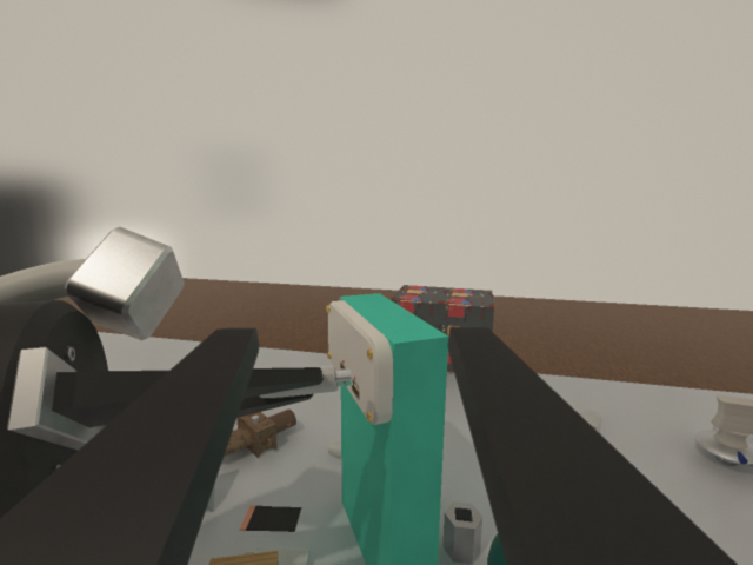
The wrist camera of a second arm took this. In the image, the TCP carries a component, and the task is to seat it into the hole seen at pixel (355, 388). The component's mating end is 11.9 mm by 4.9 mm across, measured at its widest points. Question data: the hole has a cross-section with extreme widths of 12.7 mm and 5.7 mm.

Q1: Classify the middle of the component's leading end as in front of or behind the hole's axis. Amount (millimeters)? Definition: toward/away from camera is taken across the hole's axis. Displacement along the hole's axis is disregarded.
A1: In front, 36.6 mm
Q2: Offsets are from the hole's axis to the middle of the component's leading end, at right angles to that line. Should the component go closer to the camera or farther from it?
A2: Farther
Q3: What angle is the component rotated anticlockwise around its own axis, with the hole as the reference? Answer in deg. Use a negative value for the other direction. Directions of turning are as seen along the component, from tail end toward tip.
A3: 39
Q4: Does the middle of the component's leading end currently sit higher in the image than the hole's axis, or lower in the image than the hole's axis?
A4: Higher
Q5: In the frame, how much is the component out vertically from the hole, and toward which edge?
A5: 5.1 mm, toward the top edge
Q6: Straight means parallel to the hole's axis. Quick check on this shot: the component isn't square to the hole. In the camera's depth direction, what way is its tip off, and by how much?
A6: Toward the camera, 17°
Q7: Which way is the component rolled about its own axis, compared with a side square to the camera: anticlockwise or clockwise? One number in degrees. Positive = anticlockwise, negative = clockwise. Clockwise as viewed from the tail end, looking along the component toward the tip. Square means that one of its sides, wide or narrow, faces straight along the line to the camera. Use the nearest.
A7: 13
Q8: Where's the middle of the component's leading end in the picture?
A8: (351, 376)
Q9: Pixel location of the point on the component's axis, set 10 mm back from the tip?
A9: (327, 379)
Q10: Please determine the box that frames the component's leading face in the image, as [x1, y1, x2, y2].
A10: [350, 368, 352, 385]
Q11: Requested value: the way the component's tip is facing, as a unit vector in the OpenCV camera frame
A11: [0.99, -0.09, 0.06]
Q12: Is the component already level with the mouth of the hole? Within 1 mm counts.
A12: No
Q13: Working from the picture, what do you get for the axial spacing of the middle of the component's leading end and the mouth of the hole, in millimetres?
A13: 10.9 mm
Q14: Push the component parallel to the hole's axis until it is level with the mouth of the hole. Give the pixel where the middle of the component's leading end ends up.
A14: (376, 373)
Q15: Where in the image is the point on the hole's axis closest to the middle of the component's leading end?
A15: (333, 391)
